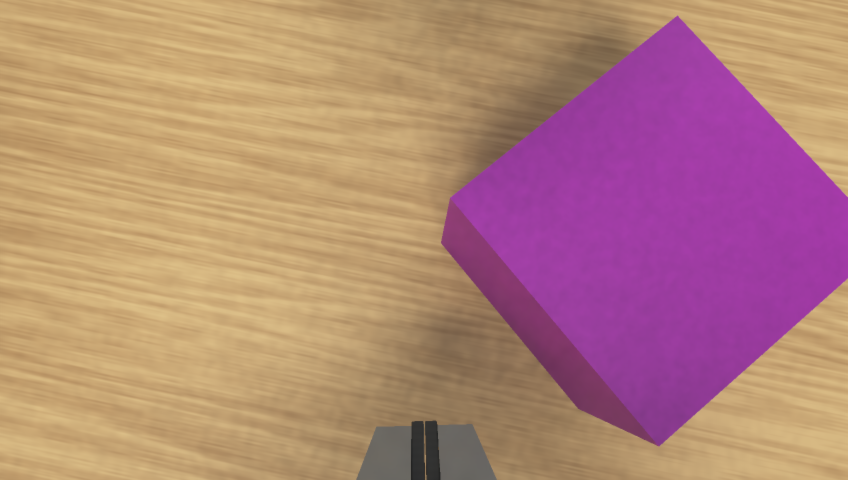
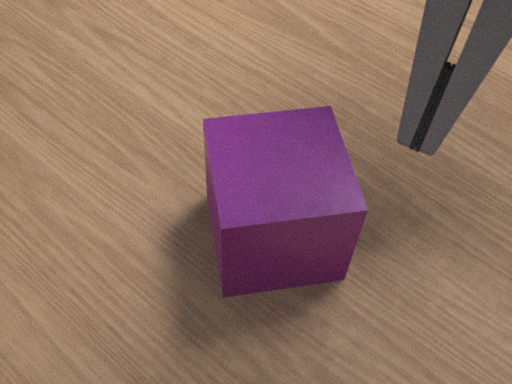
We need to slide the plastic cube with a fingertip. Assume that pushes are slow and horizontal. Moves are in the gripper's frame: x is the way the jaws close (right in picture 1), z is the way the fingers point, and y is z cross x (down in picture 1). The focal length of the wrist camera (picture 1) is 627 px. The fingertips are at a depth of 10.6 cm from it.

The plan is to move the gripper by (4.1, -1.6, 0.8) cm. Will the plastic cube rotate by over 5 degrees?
Yes

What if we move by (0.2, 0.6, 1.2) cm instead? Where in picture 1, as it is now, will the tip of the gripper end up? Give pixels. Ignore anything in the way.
(436, 443)

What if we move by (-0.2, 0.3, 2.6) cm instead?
(416, 388)
